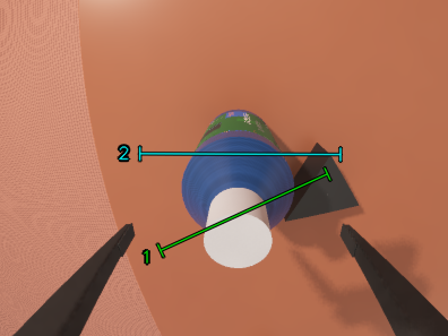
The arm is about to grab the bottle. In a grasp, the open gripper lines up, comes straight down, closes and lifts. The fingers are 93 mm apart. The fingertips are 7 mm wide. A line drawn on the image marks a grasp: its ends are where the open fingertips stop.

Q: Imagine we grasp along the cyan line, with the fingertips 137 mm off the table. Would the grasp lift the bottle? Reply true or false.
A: false
